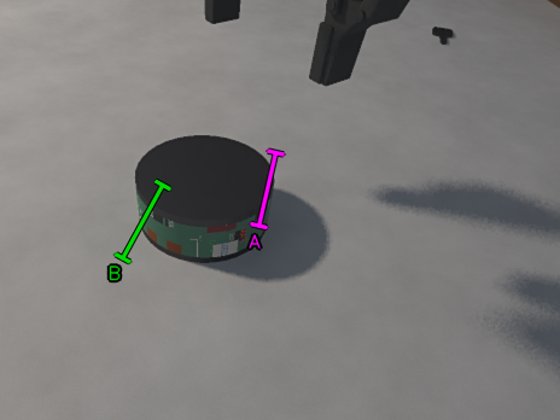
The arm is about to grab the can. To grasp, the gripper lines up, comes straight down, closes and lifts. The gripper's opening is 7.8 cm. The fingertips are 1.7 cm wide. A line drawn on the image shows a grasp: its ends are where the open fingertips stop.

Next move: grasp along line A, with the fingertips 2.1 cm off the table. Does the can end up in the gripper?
No.
